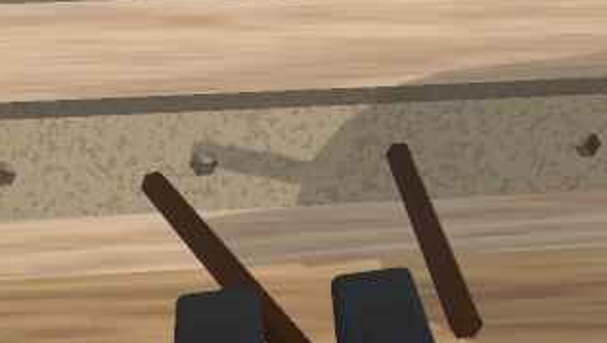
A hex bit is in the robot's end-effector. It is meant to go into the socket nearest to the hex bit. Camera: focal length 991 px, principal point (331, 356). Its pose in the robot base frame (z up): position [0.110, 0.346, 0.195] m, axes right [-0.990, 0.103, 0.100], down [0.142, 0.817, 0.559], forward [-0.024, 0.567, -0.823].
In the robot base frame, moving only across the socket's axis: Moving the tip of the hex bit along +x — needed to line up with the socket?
no
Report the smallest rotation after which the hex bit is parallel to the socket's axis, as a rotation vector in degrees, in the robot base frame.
[3, 21, 0]
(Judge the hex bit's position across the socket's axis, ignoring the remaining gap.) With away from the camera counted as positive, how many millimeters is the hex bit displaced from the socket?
-4 mm
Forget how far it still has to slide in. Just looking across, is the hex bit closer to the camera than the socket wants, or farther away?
closer
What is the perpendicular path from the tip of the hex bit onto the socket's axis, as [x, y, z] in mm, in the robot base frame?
[-5.1, 5.0, 0.0]
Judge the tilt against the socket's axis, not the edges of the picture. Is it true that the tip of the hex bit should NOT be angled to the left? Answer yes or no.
yes
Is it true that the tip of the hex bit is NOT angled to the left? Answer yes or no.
no
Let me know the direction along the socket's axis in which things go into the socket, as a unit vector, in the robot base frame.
[0.00, 0.00, -1.00]
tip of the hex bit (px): (153, 183)
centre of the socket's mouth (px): (203, 164)
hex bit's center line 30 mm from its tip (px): (249, 296)
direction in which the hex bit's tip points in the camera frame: [-0.45, -0.51, 0.73]
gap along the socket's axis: 16 mm
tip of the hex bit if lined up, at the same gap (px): (202, 214)
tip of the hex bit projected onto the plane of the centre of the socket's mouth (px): (159, 135)
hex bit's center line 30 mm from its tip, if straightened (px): (139, 310)
